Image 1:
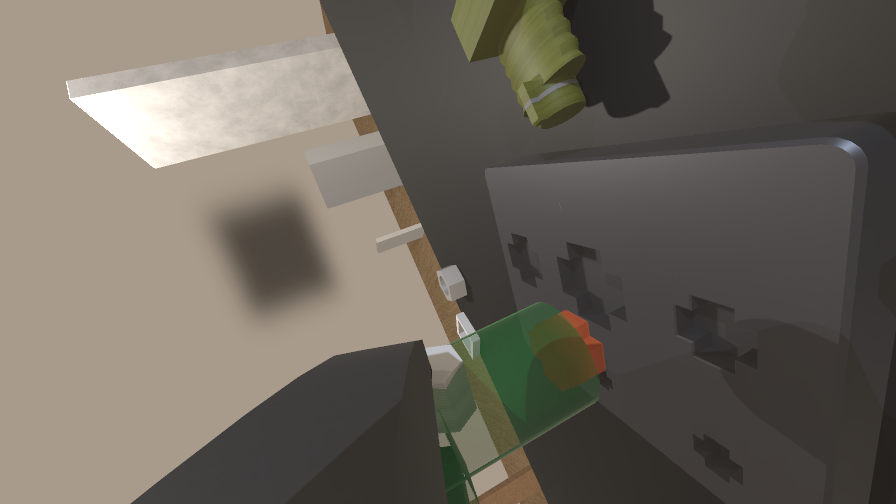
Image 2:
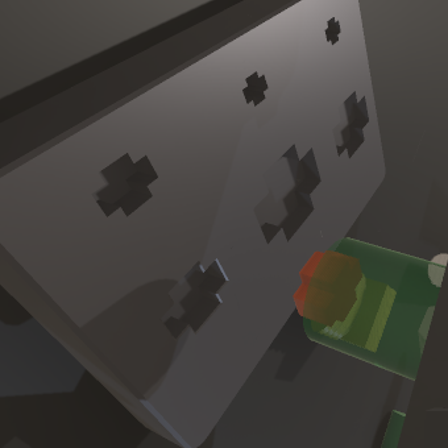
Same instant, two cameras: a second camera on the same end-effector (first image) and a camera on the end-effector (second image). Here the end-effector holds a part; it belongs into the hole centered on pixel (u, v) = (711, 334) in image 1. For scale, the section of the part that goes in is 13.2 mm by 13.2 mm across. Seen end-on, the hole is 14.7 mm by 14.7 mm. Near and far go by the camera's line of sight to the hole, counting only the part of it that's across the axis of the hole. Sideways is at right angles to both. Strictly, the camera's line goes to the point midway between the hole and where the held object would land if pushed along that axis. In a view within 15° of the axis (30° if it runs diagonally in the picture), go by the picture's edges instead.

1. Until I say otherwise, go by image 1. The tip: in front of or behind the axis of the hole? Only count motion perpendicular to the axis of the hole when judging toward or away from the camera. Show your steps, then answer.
Image 1: tip at (581, 340), hole at (711, 334)
Image 2: tip at (312, 280), hole at (197, 298)
Let g be the gap along the axis, d the offset away from image 1's camera, and s the offset downward in image 1
s ≈ -10.7 mm
In image 1 it looks 19.3 mm out along the axis: 0.73 g + 0.68 d + 0.06 s = 19.3
In image 2 it looks 19.7 mm out along the axis: 0.77 g - 0.27 d - 0.57 s = 19.7
Solving: g = 20.3 mm, d = 7.5 mm
Answer: behind
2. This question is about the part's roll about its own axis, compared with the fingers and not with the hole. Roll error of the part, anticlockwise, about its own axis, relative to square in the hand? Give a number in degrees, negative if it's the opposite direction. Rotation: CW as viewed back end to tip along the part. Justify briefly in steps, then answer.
Across its tip, its midline runs from (577, 315) to (584, 364)
Square in the fingers, that would run from (581, 318) to (581, 361)
So it's rolled about 10° anticlockwise
Answer: 10
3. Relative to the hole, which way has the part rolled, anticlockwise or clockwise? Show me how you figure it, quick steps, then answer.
Across its tip, its midline runs from (577, 315) to (584, 364)
Matched to the hole, that would run from (576, 315) to (585, 364)
So it's rolled about 2° clockwise
Answer: clockwise
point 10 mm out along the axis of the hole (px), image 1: (675, 357)
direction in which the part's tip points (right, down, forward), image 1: [0.90, -0.35, 0.26]
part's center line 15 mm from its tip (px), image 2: (372, 300)
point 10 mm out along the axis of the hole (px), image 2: (233, 312)
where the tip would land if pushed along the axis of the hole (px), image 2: (241, 256)
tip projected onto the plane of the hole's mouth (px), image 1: (651, 303)
